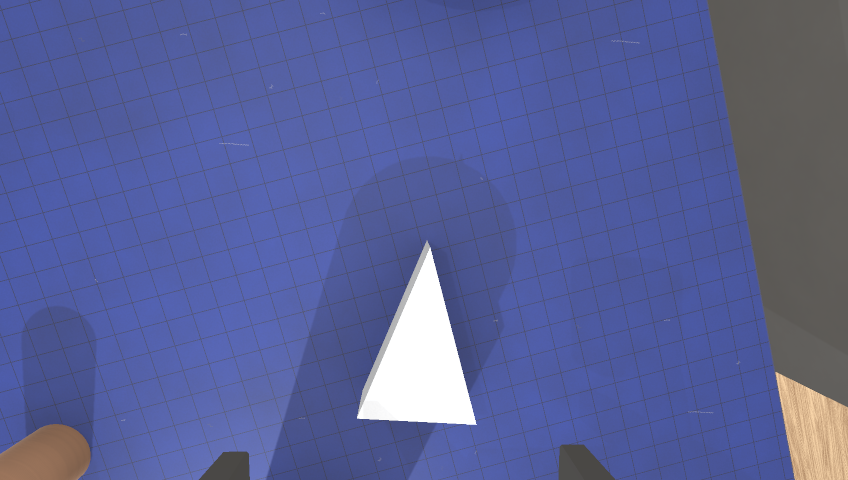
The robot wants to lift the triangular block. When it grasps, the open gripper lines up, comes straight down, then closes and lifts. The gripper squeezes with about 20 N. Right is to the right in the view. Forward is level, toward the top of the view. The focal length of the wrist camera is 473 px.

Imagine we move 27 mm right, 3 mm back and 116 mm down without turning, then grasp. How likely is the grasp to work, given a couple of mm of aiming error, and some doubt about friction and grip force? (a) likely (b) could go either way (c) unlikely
b
